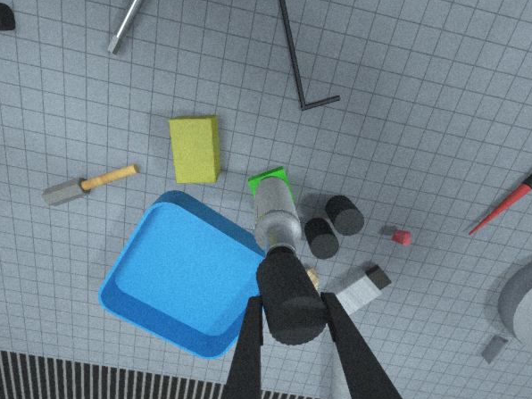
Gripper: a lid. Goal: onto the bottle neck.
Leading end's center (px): x=279, y=273
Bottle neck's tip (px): x=281, y=257
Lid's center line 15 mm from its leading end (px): x=288, y=295
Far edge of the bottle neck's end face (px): x=283, y=270
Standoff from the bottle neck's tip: 6.0 mm
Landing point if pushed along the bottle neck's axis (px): x=278, y=265
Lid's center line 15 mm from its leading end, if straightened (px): x=282, y=296

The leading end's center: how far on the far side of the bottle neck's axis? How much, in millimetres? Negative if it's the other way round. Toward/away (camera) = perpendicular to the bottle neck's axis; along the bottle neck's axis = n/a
+3.8
